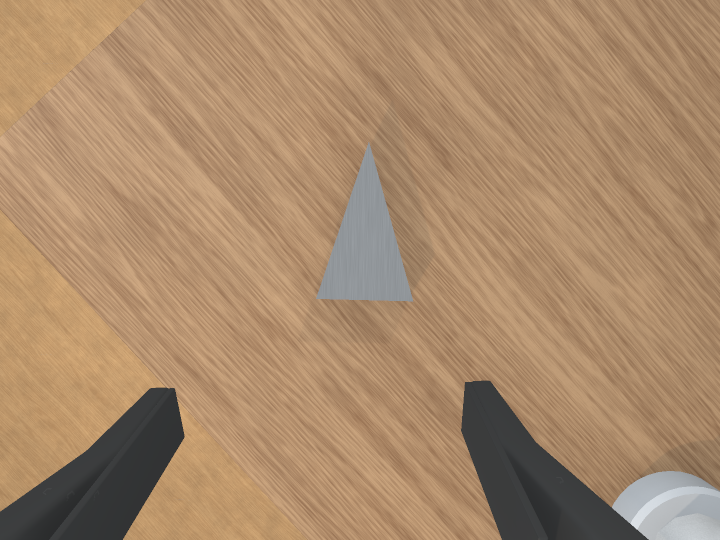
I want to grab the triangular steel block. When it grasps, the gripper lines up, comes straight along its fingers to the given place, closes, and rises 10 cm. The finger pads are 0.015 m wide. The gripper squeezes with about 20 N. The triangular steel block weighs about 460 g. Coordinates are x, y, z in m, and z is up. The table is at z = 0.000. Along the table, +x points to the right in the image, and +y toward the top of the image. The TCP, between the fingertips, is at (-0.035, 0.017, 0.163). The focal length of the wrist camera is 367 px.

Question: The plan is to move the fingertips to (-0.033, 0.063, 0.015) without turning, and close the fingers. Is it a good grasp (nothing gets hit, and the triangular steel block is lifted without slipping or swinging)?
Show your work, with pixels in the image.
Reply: Open fingertips: (293, 243) and (402, 241)
Their height above the table: 0.015 m
Way in: clear.
The fingers overlap it by 0.006 m from their tips.
Width at the pads: 0.043 m
Once gripped, the pads press on it about 20° from head-on.
Weight: about 460 g
Center of mass: (365, 248)
The pads can hold that.
Answer: Yes
